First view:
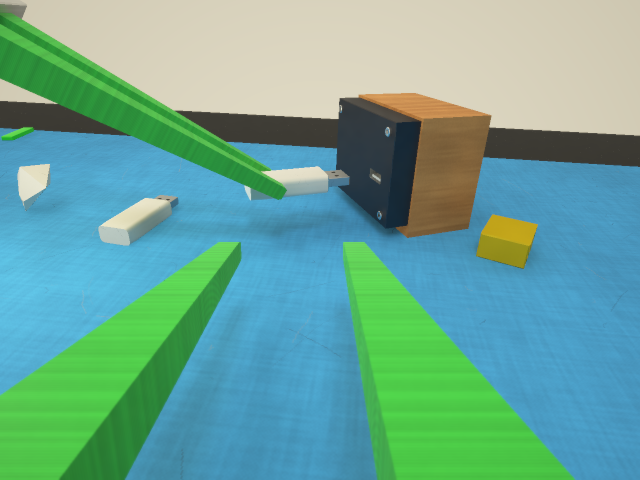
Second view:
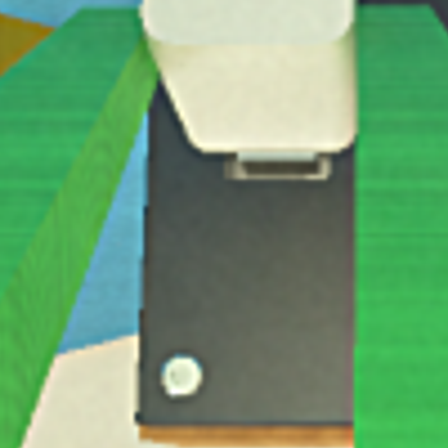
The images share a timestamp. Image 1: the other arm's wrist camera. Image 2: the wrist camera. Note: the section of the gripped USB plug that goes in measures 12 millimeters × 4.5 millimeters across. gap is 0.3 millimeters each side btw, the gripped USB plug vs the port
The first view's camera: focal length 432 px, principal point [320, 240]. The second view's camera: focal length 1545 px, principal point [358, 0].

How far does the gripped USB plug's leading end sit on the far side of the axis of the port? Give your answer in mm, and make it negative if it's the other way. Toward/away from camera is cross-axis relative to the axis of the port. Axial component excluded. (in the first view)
1.1

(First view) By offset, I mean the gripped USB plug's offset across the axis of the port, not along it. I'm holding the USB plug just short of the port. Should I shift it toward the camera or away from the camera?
I should shift it toward the camera.

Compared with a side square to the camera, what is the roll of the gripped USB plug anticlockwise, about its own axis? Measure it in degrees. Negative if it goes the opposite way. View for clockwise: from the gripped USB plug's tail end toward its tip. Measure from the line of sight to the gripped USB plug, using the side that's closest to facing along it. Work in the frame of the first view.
-20
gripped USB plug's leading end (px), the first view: [345, 177]
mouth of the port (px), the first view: [375, 176]
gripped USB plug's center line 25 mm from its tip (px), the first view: [298, 181]
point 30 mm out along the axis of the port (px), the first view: [321, 181]
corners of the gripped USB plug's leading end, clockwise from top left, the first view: [341, 169], [349, 176], [349, 185], [340, 177]
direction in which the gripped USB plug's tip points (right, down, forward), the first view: [0.95, -0.14, 0.30]
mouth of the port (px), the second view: [276, 159]
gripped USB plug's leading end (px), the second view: [278, 133]
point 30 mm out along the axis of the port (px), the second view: [256, 100]
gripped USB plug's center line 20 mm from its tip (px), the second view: [268, 87]
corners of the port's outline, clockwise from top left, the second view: [225, 138], [328, 138], [328, 179], [224, 179]
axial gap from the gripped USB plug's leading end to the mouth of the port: 16.7 mm
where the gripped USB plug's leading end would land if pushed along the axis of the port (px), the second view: [287, 163]
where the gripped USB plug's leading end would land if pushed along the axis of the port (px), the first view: [374, 174]

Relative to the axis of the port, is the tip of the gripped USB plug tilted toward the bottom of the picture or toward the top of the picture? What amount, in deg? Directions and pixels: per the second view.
1° down
